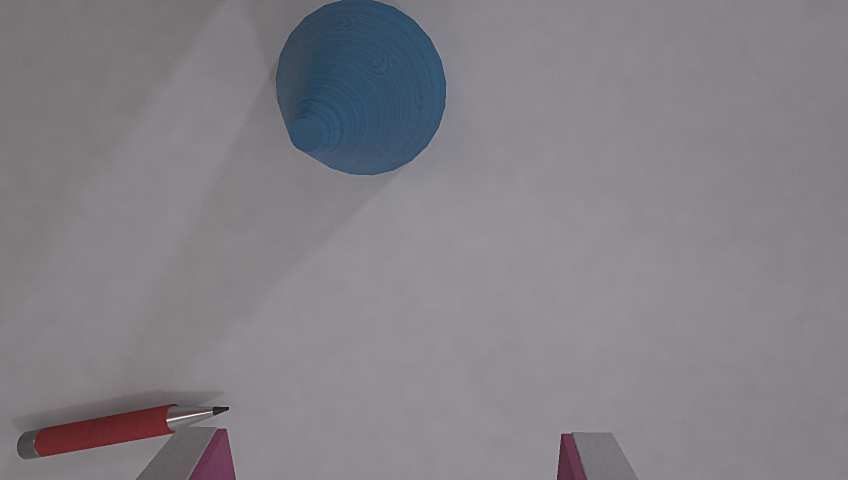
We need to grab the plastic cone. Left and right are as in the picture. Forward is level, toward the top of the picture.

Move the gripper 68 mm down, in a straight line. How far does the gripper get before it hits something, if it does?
All the way

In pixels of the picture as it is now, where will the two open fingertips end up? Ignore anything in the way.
[313, 298] and [514, 299]
